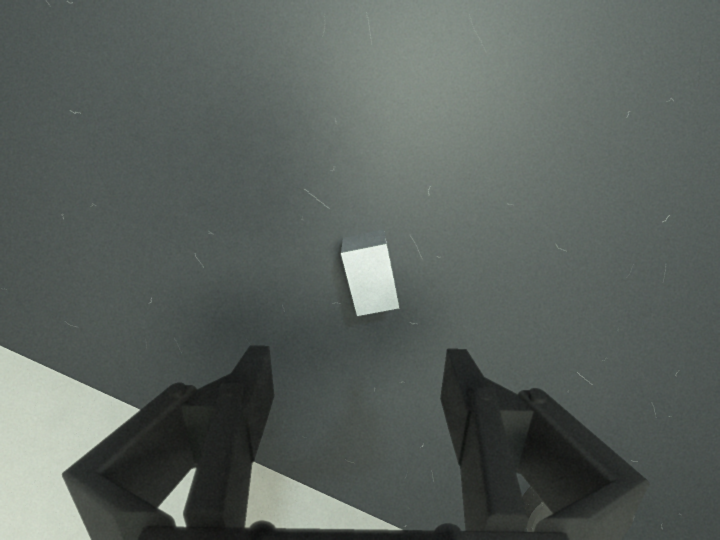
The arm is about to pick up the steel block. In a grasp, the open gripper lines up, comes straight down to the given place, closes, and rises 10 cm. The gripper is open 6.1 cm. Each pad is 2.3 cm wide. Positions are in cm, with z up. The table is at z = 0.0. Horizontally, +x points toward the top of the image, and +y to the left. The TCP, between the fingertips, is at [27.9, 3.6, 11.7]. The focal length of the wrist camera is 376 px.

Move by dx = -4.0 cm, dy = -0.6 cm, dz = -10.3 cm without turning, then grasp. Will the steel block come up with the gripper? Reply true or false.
false
